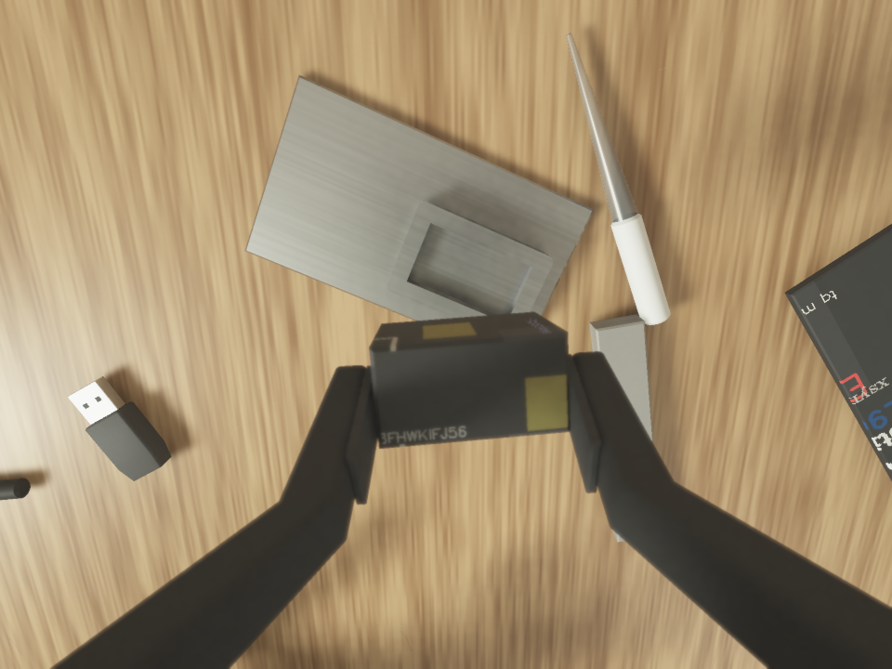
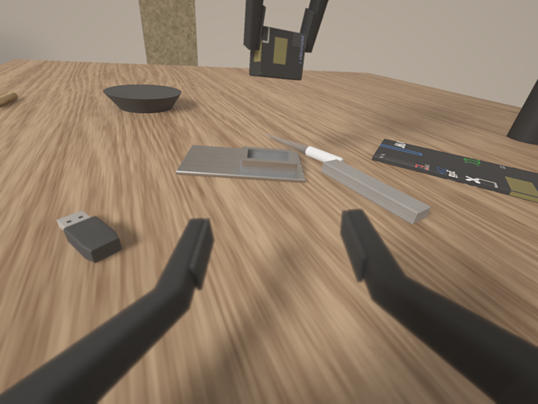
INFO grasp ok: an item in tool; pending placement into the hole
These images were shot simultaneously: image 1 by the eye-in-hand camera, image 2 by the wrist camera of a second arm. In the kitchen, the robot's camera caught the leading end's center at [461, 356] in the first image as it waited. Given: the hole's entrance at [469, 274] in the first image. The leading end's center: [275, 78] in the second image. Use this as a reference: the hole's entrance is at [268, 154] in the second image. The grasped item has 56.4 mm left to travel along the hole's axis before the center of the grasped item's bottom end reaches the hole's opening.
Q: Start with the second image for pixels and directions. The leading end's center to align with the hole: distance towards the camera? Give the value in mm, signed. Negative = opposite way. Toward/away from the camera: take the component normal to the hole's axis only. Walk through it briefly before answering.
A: Leading end at [275, 78], hole at [268, 154]
Gap along the axis ≈ 56.4 mm
Pushed straight in, it lands at [268, 158]
Its miss has a component of 3.6 px closer to the camera
Scale that way ≈ 0.5 px/mm
Offset = 3.6 / 0.5 = 7.2 mm
=> -7.2
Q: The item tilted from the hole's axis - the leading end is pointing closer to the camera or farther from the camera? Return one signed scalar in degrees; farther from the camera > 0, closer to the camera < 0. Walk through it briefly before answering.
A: If it were straight, the item would be seen about 82° from end-on
It's seen about 90° from end-on
Its back end leans 90 - 82 = 8° farther from the camera, so its leading end points closer to the camera
=> -8
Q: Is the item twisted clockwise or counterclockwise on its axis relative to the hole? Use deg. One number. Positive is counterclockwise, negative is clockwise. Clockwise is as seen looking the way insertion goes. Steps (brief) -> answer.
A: Across its leading end, its midline runs from [255, 76] to [293, 80]
Matched to the hole, that would run from [253, 76] to [297, 80]
So it's rolled about 27° counterclockwise
=> 27
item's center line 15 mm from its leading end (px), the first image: [467, 374]
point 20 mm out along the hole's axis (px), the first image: [471, 288]
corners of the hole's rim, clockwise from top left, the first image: [430, 223], [532, 267], [506, 323], [406, 281]
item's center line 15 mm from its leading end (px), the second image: [277, 52]
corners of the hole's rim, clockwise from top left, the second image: [248, 148], [288, 151], [290, 161], [246, 158]
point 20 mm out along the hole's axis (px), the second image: [270, 129]
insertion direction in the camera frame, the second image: [-0.08, 0.84, 0.53]
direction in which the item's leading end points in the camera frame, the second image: [-0.09, 0.91, 0.41]
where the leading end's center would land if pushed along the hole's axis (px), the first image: [459, 295]
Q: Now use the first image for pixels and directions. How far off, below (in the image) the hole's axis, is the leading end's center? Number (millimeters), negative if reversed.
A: 6.5
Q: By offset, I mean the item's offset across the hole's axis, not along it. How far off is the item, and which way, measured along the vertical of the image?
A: 6.5 mm toward the bottom
